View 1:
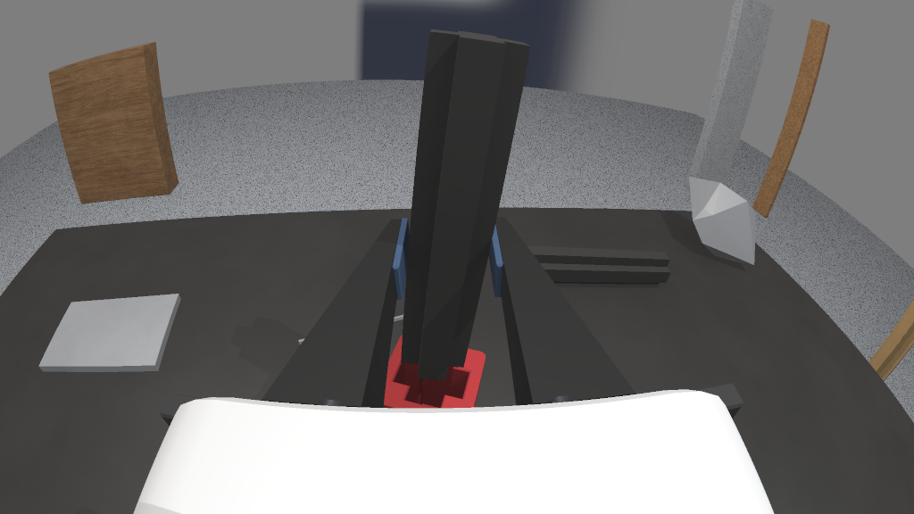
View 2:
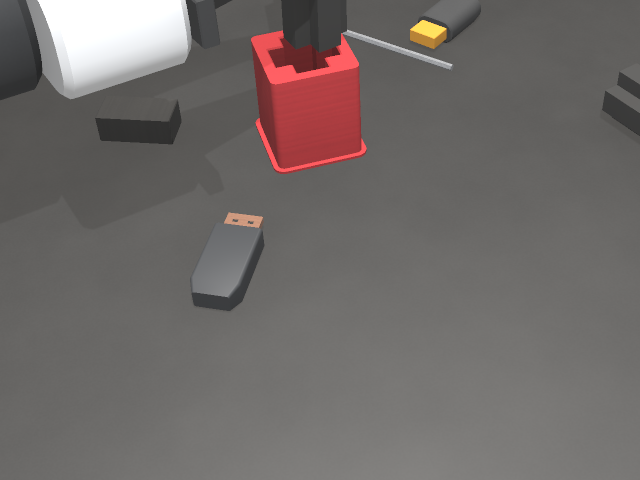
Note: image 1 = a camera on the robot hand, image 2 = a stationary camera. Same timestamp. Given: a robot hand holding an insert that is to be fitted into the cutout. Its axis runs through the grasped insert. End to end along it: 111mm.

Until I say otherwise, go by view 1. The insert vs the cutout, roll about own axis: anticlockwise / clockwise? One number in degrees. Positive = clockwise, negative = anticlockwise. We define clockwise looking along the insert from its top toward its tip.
-14
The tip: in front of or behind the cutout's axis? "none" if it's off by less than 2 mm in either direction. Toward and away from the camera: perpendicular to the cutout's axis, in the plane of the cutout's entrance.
Behind
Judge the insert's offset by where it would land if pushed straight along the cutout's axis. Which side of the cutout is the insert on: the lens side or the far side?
the far side
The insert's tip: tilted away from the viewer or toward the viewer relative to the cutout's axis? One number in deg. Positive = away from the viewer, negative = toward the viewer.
0
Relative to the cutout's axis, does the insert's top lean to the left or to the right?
Right
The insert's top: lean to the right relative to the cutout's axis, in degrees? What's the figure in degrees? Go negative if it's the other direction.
3
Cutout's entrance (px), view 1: [432, 376]
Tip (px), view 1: [432, 355]
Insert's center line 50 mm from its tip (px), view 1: [448, 246]
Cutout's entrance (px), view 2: [303, 51]
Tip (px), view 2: [315, 34]
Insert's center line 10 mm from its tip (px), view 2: [314, 12]
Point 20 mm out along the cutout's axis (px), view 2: [300, 7]
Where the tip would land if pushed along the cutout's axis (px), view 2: [316, 46]
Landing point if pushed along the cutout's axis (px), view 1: [432, 364]
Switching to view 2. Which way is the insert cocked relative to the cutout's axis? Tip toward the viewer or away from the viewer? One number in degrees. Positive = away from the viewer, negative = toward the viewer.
2
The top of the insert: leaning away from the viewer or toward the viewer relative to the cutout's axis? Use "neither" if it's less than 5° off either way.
neither
